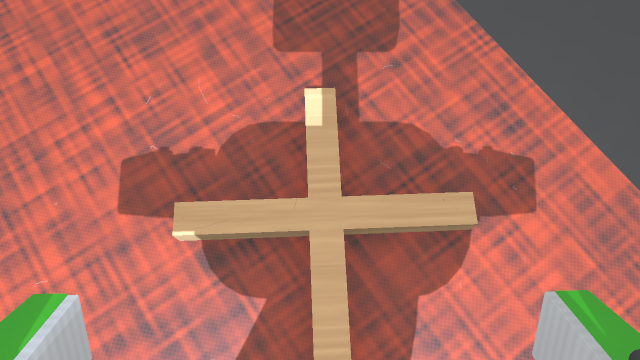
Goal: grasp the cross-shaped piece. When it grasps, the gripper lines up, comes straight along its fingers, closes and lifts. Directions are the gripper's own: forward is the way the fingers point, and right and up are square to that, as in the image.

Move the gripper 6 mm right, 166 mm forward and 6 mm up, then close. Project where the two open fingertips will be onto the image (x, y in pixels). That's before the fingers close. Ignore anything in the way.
(232, 122) and (414, 121)

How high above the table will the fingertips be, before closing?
14 mm

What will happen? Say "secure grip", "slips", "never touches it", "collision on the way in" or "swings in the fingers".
secure grip
